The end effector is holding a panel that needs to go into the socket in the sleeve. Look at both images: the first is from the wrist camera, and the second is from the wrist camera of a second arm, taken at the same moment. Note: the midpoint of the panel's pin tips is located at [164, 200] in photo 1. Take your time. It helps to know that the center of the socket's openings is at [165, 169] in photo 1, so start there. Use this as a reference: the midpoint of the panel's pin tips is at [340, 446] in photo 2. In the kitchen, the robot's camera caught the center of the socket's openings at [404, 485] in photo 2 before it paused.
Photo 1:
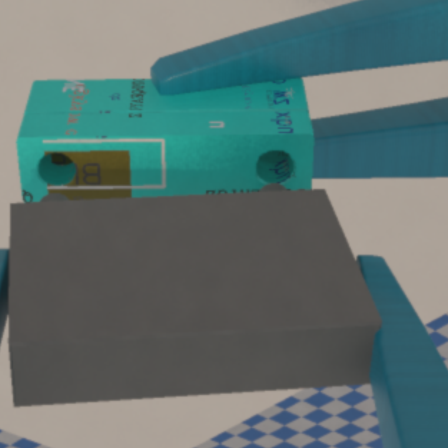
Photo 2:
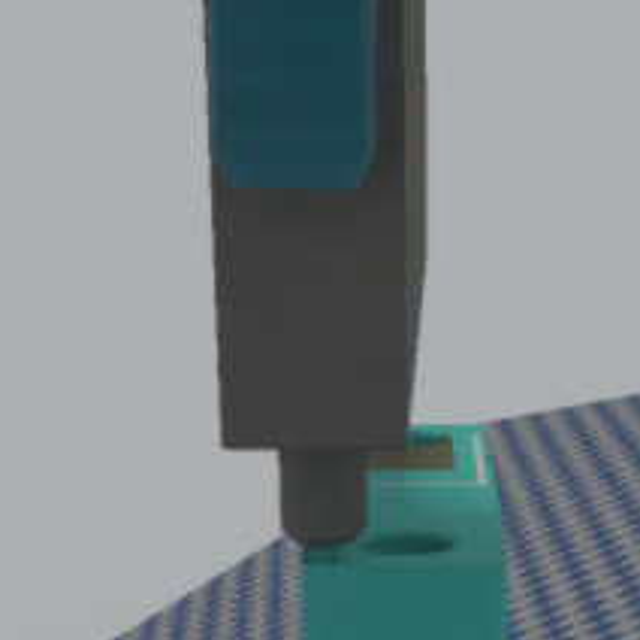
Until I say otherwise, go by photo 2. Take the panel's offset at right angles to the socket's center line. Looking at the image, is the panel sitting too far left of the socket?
Yes
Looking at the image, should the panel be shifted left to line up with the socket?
No
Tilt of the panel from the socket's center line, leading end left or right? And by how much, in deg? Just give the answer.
0.7 degrees right
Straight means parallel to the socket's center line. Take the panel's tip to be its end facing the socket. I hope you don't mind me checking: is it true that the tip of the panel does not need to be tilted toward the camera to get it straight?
No
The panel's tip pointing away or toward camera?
away
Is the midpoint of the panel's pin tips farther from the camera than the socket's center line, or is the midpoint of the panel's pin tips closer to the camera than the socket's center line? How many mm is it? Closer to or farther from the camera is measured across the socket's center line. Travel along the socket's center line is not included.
0.3 mm farther
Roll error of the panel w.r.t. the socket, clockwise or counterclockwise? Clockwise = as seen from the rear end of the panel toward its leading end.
clockwise
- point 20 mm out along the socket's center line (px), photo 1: [162, 231]
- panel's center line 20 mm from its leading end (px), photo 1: [177, 265]
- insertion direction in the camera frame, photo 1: [0.01, -0.54, 0.84]
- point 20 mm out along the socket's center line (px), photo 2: [404, 198]
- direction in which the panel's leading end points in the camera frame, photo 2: [0.01, 0.93, 0.38]
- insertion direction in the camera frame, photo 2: [0.00, 0.97, 0.26]
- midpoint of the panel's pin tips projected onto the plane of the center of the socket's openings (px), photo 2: [341, 484]
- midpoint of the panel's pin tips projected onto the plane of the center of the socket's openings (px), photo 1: [164, 192]
